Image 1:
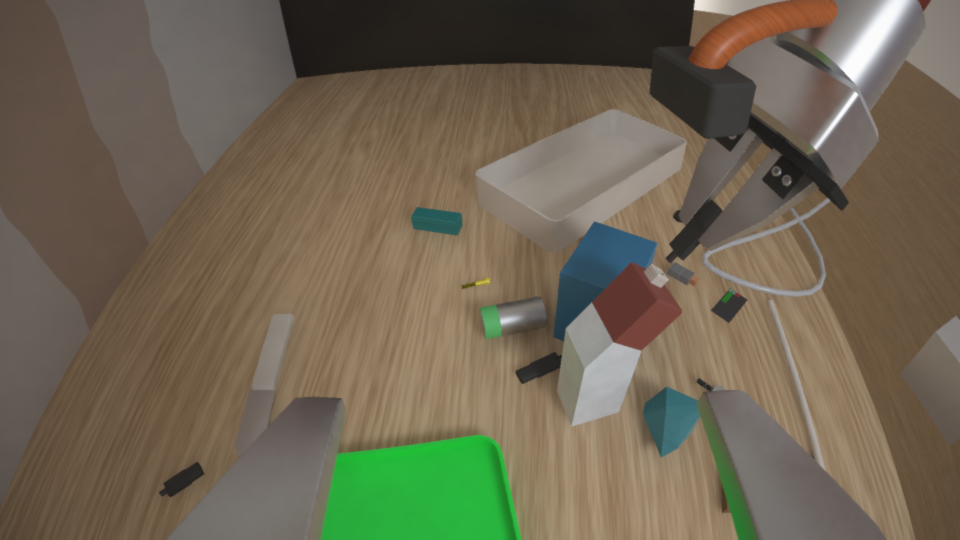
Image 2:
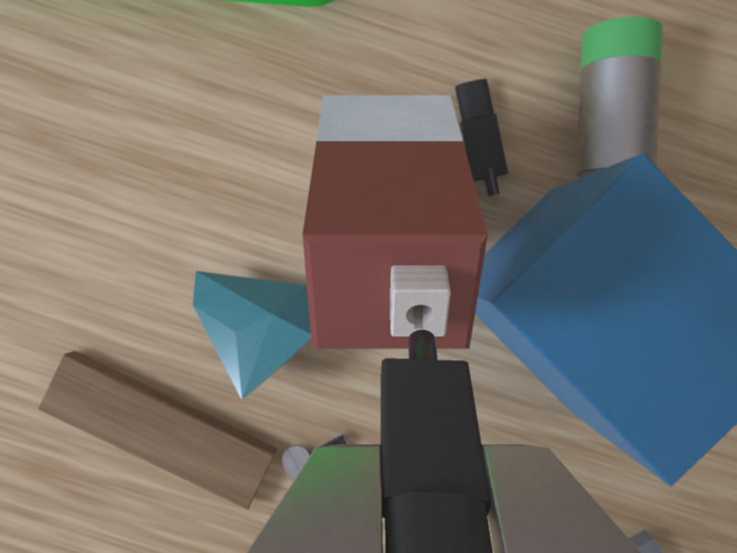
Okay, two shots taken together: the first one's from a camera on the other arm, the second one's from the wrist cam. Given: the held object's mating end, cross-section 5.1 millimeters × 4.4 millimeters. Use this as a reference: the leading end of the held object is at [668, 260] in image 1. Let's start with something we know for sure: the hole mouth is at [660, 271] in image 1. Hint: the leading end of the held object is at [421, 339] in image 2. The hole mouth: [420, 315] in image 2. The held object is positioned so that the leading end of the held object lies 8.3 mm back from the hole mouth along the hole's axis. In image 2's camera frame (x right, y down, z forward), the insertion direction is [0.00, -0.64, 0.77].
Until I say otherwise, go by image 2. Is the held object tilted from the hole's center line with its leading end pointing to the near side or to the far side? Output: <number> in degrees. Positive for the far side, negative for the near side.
1.4

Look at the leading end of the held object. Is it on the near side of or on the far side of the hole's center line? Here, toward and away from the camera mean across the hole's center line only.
Near side
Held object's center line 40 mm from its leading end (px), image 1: [716, 209]
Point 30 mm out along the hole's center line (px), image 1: [696, 234]
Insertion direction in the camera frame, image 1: [-0.56, 0.69, 0.46]
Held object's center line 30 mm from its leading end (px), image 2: [435, 518]
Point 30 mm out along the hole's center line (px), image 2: [435, 471]
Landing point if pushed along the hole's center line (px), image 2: [418, 303]
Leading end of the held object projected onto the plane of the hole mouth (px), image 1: [658, 270]
